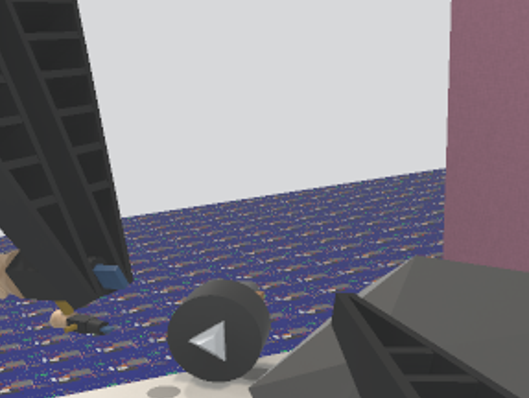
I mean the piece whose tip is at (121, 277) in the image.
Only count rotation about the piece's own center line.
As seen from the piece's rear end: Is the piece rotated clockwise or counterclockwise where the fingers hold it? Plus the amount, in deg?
Clockwise, 30°
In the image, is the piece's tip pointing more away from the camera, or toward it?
Toward
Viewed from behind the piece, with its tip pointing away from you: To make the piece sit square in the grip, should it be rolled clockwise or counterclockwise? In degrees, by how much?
Counterclockwise, 30°
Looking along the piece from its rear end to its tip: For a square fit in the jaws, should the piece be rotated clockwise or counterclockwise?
Counterclockwise
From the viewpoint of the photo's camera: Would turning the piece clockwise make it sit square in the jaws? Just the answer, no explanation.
Yes
